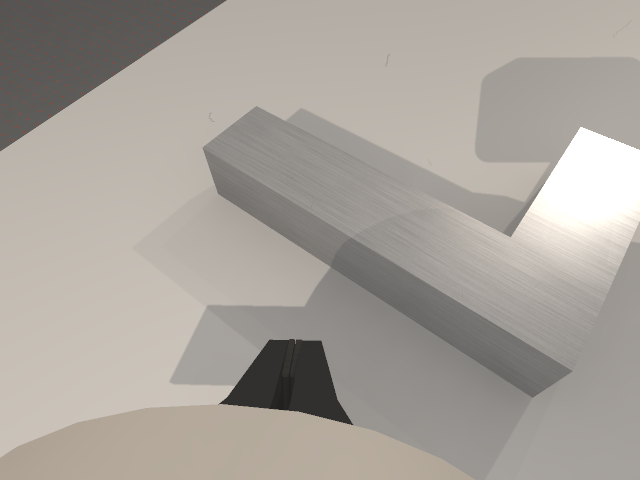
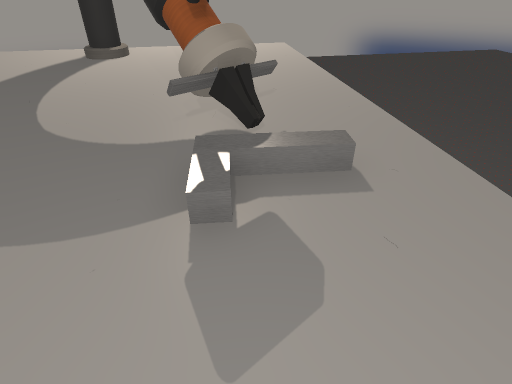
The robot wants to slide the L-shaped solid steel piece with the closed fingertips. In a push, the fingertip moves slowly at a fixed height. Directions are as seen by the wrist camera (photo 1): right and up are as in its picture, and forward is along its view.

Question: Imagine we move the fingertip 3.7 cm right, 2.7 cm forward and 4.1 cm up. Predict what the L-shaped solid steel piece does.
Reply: It slides, and turns clockwise by about 5° (seen from above).

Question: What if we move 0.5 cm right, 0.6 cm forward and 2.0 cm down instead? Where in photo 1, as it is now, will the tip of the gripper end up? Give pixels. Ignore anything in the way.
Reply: (316, 432)

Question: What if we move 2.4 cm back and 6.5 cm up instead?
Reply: (289, 94)

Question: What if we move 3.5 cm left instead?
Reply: (165, 366)
